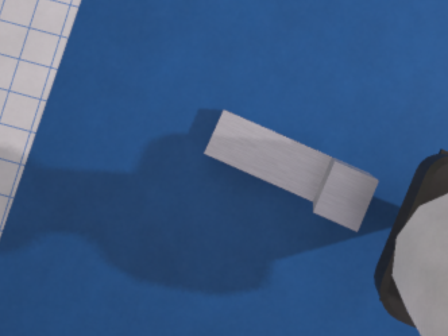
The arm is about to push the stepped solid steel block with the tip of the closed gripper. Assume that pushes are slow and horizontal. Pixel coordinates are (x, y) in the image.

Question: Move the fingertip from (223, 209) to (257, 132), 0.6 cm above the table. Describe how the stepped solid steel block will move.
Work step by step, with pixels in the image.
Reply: In the image, it goes mostly up.
The center of mass is at (317, 178).
The push's line passes left of the center of mass.
Pushing up, left of the center of mass, turns it clockwise.
Answer: It slides, and turns clockwise by about 30° (seen from above).
